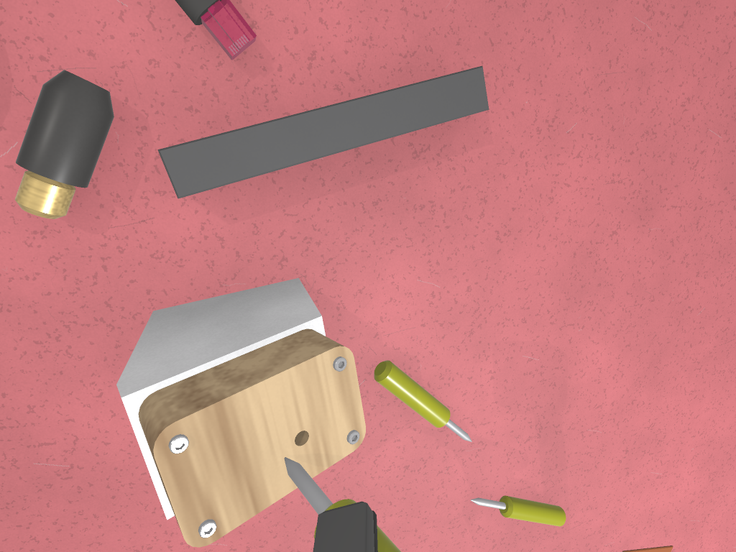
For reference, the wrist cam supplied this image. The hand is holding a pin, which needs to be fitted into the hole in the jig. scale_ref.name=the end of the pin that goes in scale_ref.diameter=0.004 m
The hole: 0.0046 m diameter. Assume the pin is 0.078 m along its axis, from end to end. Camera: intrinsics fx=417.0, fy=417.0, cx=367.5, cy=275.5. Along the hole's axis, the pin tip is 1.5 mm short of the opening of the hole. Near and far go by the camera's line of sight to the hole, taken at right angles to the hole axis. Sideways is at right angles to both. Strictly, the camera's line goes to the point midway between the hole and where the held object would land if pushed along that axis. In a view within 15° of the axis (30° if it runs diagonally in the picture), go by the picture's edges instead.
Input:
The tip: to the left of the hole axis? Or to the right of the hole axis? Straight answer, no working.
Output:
Left
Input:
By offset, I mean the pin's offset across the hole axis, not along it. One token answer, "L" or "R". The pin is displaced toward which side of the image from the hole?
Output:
L
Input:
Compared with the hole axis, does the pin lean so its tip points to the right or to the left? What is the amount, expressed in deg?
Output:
2° right
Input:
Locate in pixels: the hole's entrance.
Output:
[301, 438]
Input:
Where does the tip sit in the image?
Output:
[285, 458]
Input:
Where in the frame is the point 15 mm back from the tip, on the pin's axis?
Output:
[310, 489]
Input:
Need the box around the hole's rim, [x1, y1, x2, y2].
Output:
[294, 430, 308, 446]
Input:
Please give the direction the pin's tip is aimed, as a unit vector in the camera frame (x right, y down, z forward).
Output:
[-0.58, -0.18, 0.80]
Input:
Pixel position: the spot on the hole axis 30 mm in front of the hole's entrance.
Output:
[364, 498]
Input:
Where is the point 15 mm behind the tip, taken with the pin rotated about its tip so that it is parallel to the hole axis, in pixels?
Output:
[312, 488]
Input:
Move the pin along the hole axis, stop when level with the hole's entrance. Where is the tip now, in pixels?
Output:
[282, 455]
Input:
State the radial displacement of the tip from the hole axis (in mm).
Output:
7
